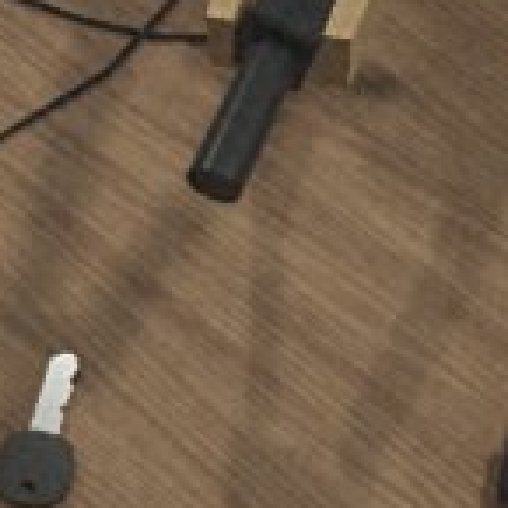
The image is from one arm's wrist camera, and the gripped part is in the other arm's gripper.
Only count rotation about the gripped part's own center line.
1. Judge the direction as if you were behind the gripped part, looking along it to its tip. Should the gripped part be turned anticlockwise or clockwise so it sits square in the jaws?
clockwise
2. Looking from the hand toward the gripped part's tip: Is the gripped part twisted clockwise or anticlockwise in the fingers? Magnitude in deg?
18.5° anticlockwise
